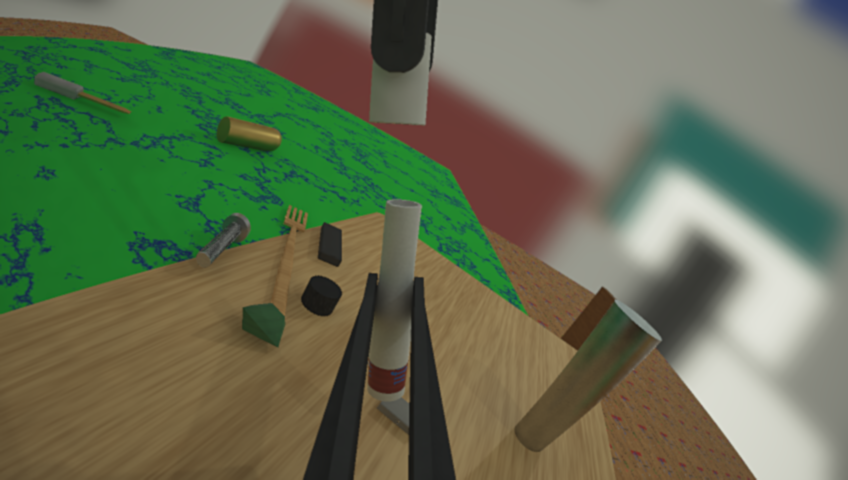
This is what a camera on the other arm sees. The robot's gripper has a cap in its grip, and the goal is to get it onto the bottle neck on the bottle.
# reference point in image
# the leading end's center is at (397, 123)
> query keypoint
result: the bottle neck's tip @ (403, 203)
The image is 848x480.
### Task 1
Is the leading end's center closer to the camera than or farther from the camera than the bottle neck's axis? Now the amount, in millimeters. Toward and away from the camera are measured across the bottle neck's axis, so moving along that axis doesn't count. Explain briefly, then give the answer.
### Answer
Leading end at (397, 123), bottle neck at (403, 203)
Gap along the axis ≈ 25.0 mm
Pushed straight on, it lands at (388, 206)
Its miss has a component of 4.6 px closer to the camera
Scale that way ≈ 0.66 px/mm
Offset = 4.6 / 0.66 = 7.0 mm
Answer: closer, 7.0 mm
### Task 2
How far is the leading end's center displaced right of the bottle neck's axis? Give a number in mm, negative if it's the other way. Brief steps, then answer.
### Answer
Leading end at (397, 123), bottle neck at (403, 203)
Gap along the axis ≈ 25.0 mm
Pushed straight on, it lands at (388, 206)
Its miss has a component of 14.7 px left
Scale that way ≈ 3.21 px/mm
Offset = 14.7 / 3.21 = 4.6 mm
Answer: -4.6
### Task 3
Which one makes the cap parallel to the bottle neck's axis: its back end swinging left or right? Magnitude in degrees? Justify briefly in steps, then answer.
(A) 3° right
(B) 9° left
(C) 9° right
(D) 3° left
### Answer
Leading end at (397, 123)
10 mm back along its center line: (399, 90)
If it were straight, that would be at (400, 90)
The difference has a component of 1.6 px left
At about 3.44 px/mm, that's 1.6 / 3.44 = 0.5 mm
Its back end leans asin(0.5 / 10) = 3° that way, so its leading end points right
Answer: A
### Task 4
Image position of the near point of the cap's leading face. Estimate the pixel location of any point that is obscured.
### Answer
(396, 123)
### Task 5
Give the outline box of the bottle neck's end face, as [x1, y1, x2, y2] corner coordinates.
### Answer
[386, 199, 421, 207]
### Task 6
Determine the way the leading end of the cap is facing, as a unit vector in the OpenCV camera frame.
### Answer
[-0.07, 0.95, 0.29]
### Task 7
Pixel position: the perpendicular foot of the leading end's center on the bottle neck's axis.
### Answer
(412, 125)
